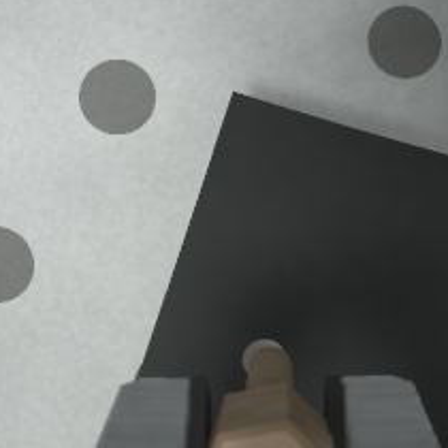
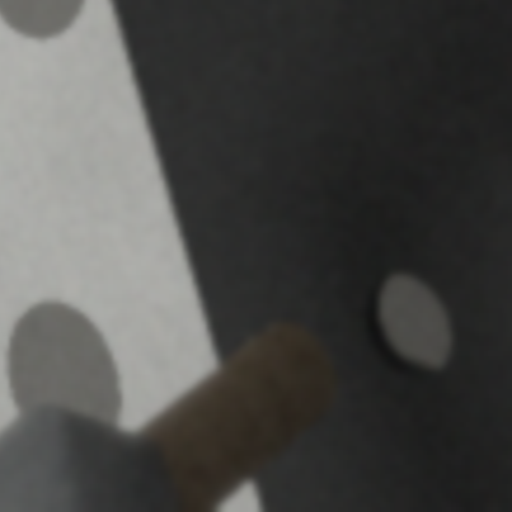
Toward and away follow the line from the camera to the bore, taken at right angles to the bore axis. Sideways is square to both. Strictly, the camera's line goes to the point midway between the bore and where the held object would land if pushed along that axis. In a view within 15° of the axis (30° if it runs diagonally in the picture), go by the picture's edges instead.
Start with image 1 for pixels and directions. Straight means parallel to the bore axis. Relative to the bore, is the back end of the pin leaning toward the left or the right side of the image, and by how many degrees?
Toward the left side, 4 degrees
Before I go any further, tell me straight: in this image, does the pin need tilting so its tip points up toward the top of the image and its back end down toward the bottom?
No
